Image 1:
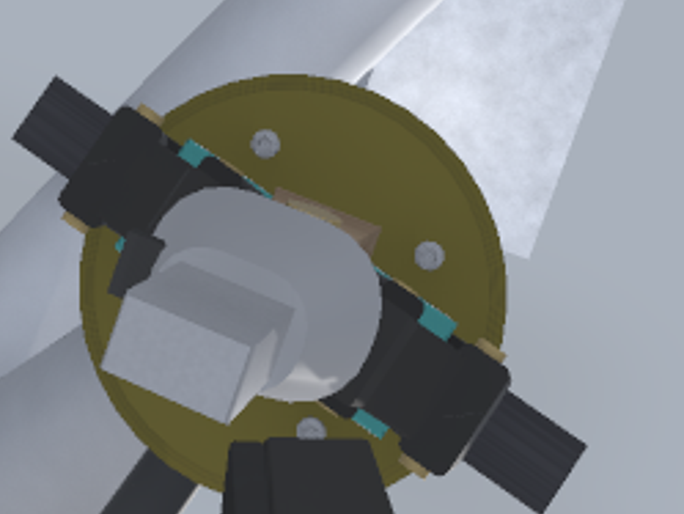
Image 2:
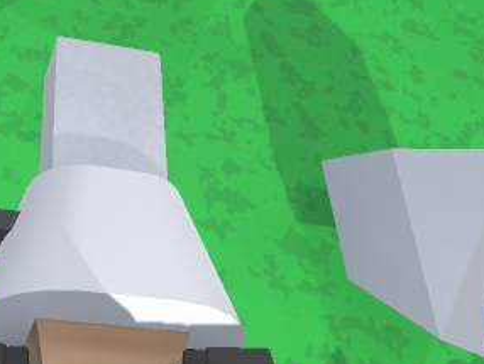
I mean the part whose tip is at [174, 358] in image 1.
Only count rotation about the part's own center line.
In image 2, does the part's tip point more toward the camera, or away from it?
Away
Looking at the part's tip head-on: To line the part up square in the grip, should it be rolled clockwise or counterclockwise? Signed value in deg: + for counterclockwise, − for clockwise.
-14
